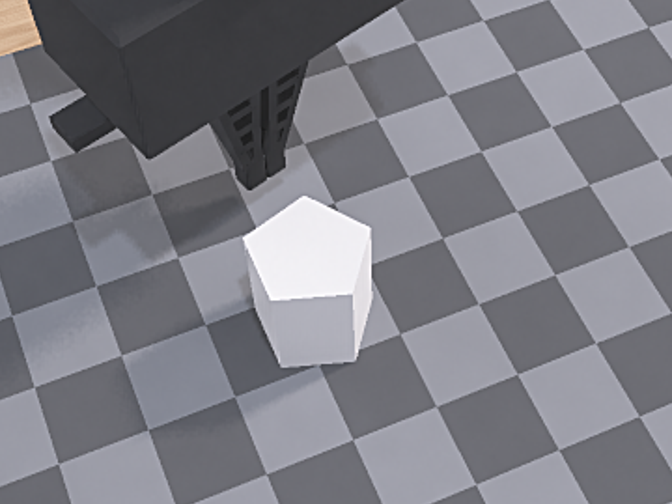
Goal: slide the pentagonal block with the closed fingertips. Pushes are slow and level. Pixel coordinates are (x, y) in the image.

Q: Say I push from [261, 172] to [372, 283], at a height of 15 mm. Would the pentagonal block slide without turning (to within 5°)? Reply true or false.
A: false
